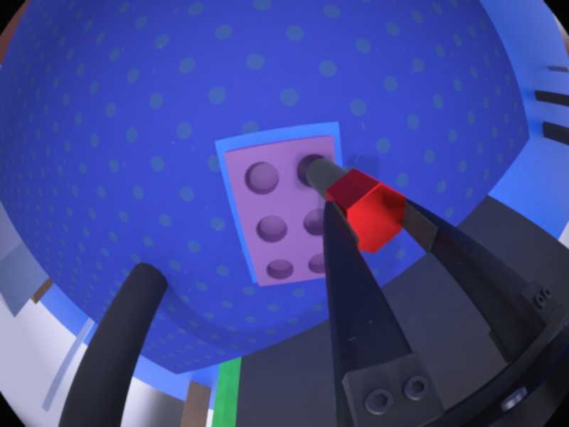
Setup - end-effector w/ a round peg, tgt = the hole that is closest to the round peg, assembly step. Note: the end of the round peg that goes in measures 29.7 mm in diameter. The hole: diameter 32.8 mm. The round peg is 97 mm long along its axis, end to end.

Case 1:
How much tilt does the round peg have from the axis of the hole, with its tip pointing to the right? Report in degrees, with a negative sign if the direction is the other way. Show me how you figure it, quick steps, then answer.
Tip at [321, 173]
50 mm back along its center line: [343, 191]
If it were straight, that would be at [335, 190]
The difference has a component of 8.8 px to the right
At about 1.3 px/mm, that's 8.8 / 1.3 = 6.8 mm
Its rear end leans asin(6.8 / 50) = 8° that way, so its tip points to the left
Answer: -8
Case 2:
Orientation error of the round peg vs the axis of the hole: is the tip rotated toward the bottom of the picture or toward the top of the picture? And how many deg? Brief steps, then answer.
Tip at [321, 173]
50 mm back along its center line: [343, 191]
If it were straight, that would be at [335, 190]
The difference has a component of 1.6 px toward the bottom of the picture
At about 1.3 px/mm, that's 1.6 / 1.3 = 1.2 mm
Its rear end leans asin(1.2 / 50) = 1° that way, so its tip points toward the top of the picture
Answer: Up, 1°
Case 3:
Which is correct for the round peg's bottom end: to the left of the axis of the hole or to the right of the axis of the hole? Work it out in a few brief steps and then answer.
Tip at [321, 173], hole at [314, 171]
Gap along the axis ≈ 6.1 mm
Pushed straight in, it lands at [320, 172]
Its miss has a component of 5.9 px to the right
Scale that way ≈ 1.01 px/mm
Offset = 5.9 / 1.01 = 5.8 mm
Answer: Right
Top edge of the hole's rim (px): [314, 154]
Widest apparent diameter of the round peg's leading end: 31 px
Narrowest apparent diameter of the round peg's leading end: 28 px
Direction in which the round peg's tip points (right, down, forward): [-0.17, -0.44, 0.88]
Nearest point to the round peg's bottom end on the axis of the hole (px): [315, 172]
